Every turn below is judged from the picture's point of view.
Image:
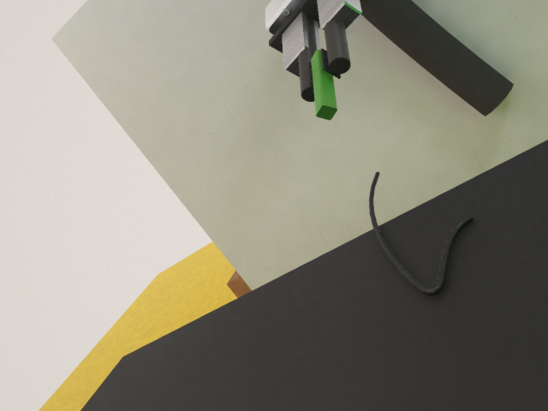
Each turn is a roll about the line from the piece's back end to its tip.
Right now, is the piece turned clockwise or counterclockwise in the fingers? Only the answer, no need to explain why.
counterclockwise
